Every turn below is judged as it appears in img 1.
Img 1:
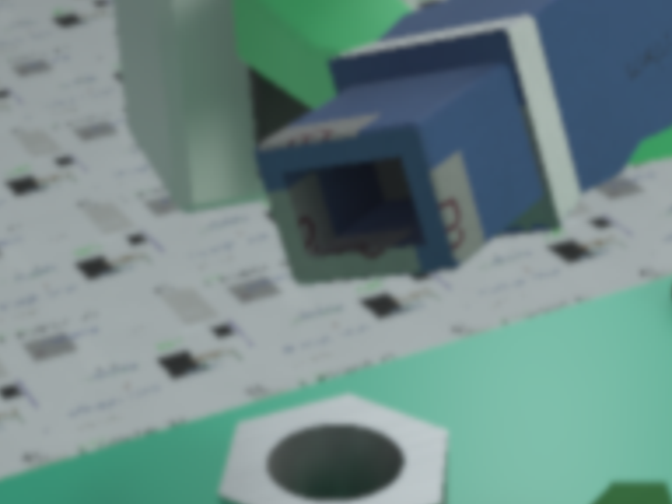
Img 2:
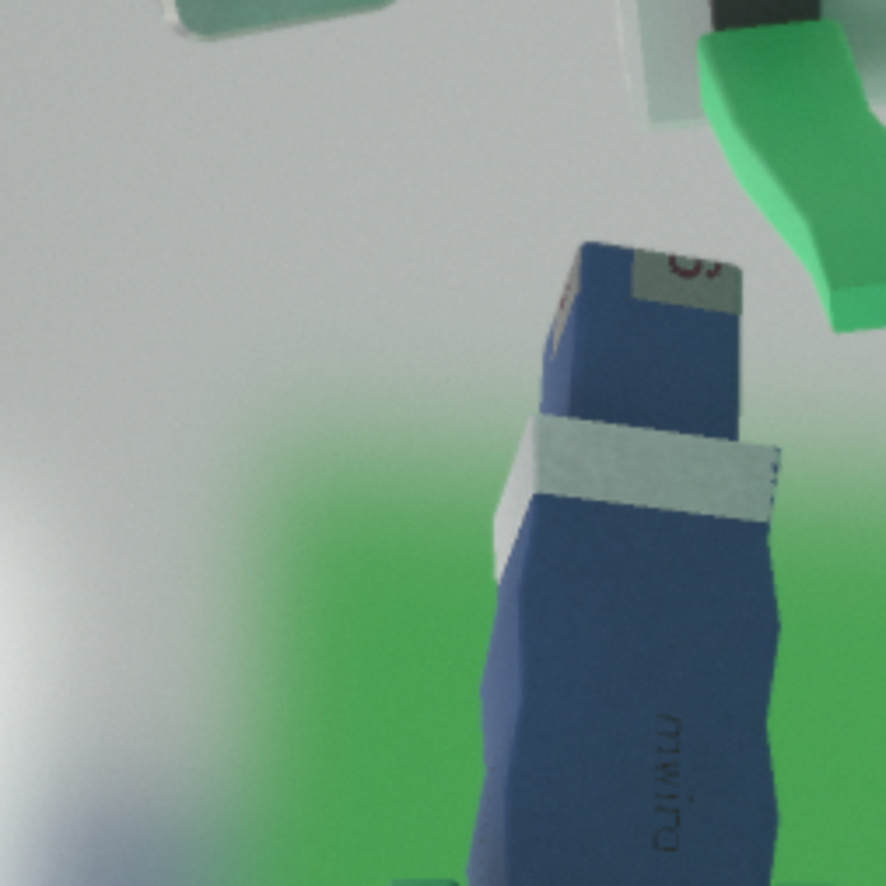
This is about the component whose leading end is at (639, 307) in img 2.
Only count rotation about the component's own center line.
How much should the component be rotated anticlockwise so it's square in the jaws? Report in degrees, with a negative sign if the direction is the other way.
-15
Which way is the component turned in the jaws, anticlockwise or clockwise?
Anticlockwise
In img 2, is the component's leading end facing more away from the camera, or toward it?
Away
